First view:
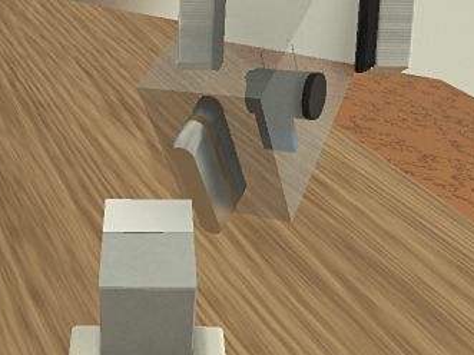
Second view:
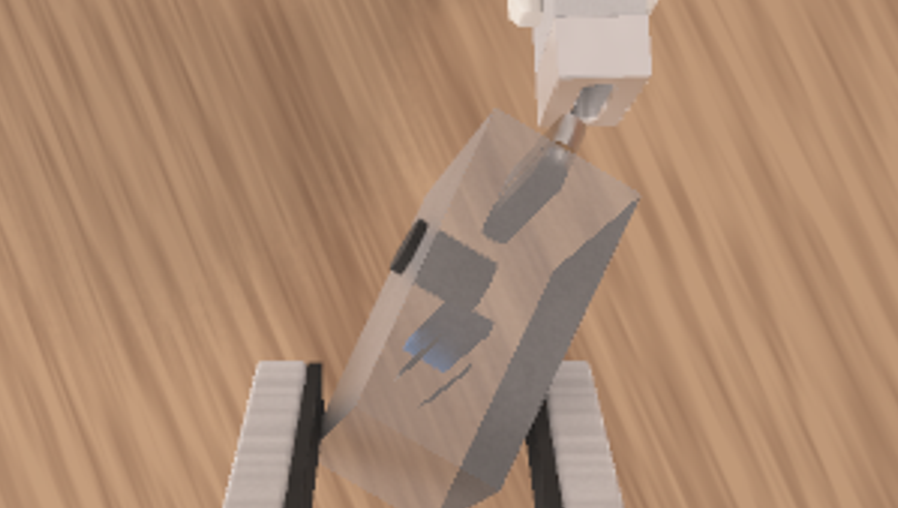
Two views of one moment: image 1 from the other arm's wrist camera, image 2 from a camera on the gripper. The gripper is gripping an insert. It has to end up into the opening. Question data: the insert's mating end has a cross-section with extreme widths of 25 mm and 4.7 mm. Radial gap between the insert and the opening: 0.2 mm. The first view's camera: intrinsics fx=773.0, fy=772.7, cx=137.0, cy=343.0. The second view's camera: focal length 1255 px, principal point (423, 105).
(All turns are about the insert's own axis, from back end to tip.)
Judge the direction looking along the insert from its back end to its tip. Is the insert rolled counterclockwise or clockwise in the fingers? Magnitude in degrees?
Clockwise, 20°

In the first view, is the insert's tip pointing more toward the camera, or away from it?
Toward

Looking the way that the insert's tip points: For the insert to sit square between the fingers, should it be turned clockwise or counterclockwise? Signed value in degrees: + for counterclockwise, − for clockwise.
20
